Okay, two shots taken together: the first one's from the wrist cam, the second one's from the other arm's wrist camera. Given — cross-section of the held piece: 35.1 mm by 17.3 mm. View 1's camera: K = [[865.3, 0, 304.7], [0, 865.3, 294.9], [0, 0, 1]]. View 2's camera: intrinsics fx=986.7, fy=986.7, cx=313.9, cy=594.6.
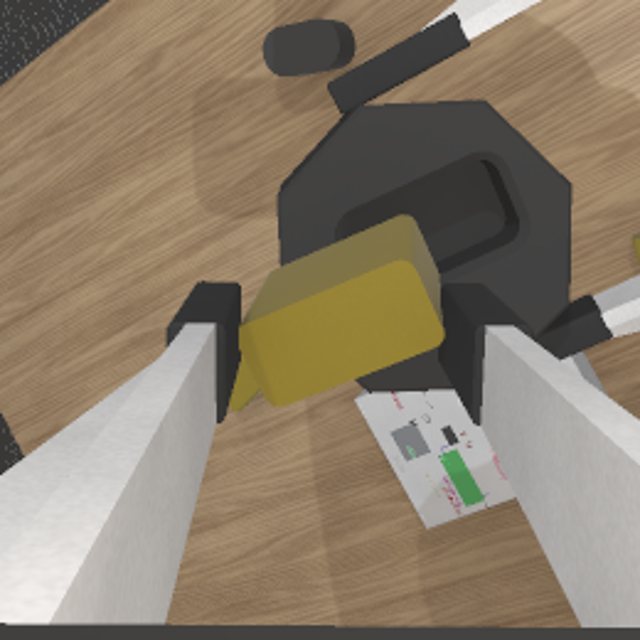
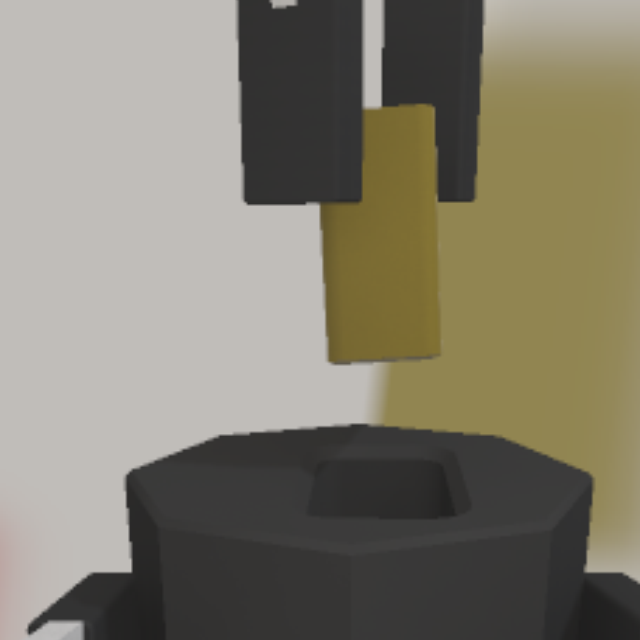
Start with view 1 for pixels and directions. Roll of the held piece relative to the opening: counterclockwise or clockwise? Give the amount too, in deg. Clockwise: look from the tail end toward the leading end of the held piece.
0°

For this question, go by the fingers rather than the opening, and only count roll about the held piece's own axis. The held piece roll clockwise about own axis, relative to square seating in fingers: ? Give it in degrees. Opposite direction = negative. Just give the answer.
-26

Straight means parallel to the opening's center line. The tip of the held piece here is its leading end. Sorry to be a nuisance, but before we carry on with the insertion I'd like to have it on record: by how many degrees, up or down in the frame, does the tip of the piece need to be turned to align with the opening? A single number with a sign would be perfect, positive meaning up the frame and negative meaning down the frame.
-7°

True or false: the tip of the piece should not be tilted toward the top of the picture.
True

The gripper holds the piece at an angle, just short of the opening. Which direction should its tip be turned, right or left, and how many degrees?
Left, 7 degrees

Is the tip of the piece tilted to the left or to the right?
The tip is tilted to the right.

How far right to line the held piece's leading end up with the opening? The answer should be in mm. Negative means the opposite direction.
+19.3

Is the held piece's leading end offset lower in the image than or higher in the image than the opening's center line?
Lower

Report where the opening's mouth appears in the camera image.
(432, 231)

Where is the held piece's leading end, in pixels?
(351, 279)

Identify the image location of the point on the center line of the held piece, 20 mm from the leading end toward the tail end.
(344, 309)

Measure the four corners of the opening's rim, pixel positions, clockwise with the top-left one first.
(337, 225), (493, 153), (528, 236), (374, 306)

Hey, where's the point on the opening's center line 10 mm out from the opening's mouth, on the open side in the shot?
(439, 236)

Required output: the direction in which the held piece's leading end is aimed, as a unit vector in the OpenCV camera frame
[0.12, -0.31, 0.94]

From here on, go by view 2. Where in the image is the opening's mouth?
(380, 476)

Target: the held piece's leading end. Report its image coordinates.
(383, 360)

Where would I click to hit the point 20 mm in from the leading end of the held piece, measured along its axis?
(378, 233)

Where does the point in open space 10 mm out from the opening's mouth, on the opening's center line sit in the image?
(381, 411)

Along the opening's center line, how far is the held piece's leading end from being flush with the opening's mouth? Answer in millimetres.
14.3 mm

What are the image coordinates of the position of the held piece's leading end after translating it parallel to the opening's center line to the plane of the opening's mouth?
(382, 445)

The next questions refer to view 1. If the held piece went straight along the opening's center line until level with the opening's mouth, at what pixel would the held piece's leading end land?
(348, 267)

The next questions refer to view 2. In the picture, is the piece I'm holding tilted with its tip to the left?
No

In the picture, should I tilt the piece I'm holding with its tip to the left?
Yes
